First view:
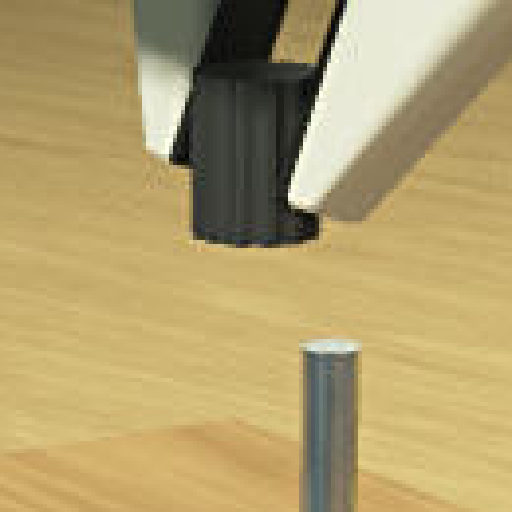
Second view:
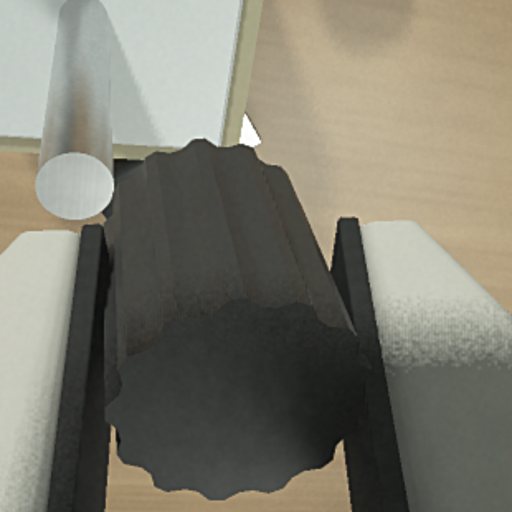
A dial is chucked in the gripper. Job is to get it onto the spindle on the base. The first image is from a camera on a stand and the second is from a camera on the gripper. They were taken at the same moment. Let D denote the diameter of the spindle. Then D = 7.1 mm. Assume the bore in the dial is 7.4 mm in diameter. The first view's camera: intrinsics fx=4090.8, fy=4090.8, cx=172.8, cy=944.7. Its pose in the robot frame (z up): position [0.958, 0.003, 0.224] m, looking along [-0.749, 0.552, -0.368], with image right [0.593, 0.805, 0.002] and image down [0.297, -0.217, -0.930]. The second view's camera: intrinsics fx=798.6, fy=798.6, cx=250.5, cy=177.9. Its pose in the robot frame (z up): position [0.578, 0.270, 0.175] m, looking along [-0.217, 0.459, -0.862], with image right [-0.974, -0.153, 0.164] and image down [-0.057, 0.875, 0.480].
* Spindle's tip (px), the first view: [331, 346]
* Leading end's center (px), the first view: [255, 234]
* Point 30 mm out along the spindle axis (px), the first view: [335, 96]
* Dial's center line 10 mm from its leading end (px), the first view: [256, 151]
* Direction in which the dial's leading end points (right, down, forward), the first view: [0.00, 0.93, 0.37]
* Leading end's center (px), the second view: [204, 227]
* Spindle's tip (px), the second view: [74, 187]
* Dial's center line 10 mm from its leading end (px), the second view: [220, 305]
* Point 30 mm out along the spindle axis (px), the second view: [62, 431]
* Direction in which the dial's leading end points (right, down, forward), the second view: [-0.16, -0.48, 0.86]
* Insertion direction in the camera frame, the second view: [-0.16, -0.48, 0.86]
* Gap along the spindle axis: 12.3 mm
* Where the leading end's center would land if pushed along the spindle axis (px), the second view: [189, 157]
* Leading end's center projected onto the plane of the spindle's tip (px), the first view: [254, 334]

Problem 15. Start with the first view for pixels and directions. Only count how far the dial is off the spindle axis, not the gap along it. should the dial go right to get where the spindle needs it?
yes

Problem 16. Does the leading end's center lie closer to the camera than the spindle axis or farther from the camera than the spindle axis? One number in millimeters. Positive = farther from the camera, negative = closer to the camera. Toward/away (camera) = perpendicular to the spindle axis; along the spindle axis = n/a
5.7

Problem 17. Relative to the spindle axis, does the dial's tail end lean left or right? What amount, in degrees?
0°

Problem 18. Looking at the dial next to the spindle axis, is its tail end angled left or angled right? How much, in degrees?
0°
